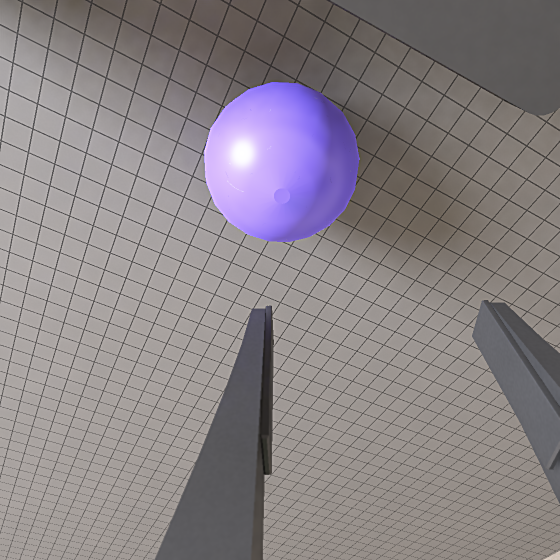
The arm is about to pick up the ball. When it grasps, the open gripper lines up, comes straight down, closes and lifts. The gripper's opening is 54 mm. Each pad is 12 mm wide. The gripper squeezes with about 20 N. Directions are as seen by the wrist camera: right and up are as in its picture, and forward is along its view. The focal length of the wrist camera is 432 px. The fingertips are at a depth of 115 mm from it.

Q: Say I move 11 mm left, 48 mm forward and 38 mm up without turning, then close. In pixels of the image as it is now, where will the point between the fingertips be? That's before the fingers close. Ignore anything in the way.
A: (316, 208)

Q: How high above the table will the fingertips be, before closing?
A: 26 mm

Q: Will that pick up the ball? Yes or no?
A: No
